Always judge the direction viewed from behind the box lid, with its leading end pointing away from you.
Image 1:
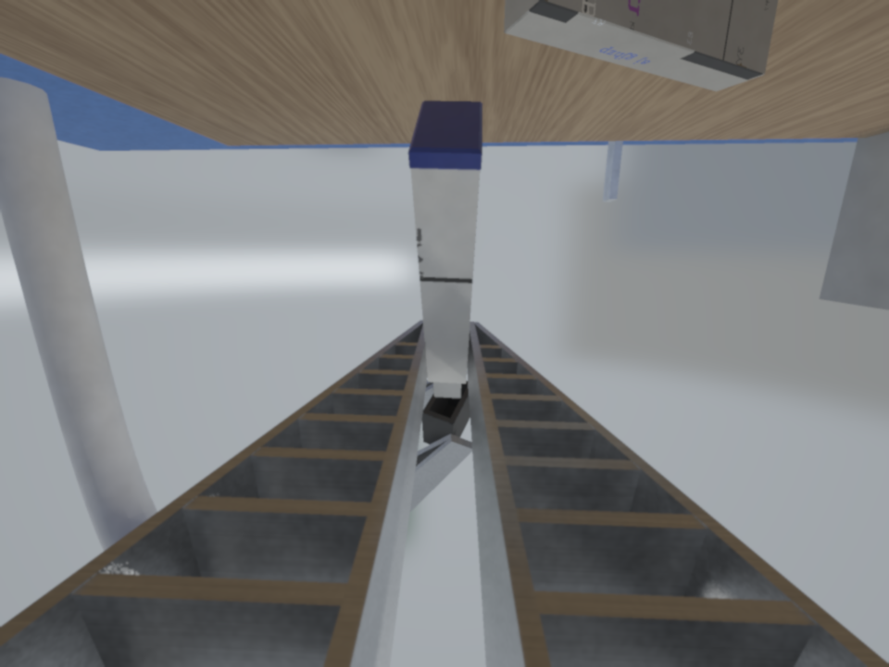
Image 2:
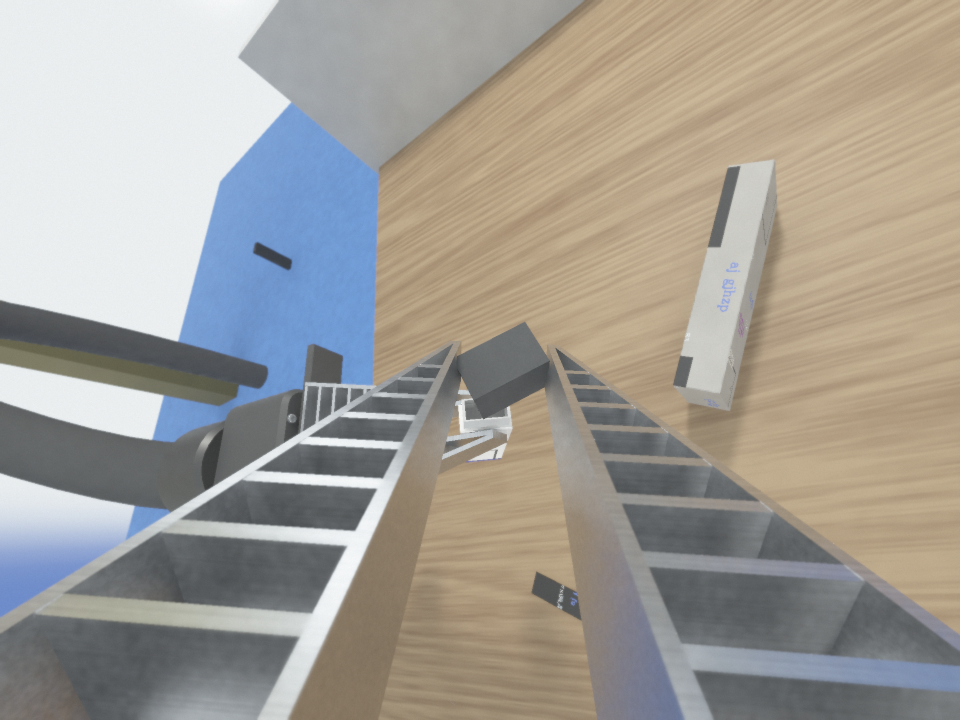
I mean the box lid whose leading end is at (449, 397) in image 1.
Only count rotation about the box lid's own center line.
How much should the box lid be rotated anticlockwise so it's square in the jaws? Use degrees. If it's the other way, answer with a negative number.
-30

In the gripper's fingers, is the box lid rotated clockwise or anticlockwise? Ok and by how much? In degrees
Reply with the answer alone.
anticlockwise, 30 degrees
